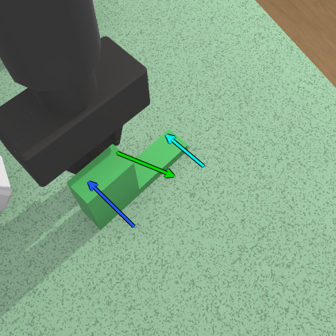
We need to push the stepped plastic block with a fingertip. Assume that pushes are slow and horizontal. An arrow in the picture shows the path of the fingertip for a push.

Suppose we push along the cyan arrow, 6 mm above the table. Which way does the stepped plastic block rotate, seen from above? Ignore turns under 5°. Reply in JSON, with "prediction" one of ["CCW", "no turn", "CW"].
{"prediction": "CCW"}
